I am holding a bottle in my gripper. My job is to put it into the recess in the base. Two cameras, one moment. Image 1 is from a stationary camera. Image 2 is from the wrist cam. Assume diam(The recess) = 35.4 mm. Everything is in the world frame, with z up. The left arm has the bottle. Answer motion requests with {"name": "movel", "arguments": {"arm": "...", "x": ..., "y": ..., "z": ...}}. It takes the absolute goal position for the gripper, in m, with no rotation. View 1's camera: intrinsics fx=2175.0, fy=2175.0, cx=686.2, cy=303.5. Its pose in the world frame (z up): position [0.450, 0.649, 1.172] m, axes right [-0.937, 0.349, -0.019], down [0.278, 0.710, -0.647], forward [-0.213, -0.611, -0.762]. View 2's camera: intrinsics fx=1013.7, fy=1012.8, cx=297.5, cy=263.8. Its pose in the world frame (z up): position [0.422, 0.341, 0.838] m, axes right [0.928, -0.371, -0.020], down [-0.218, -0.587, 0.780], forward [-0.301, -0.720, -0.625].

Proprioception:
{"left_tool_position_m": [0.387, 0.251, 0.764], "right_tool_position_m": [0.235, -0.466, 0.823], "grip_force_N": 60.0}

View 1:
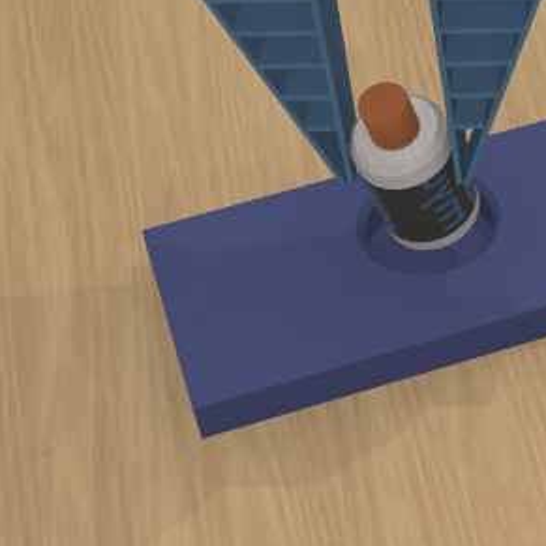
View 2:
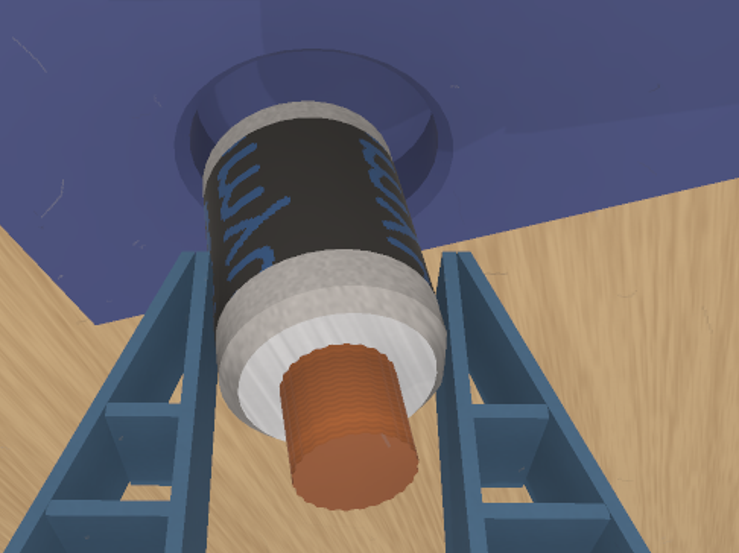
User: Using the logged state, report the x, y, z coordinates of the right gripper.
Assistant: [0.235, -0.466, 0.823]
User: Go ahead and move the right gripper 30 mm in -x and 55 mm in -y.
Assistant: {"name": "movel", "arguments": {"arm": "right", "x": 0.205, "y": -0.521, "z": 0.823}}
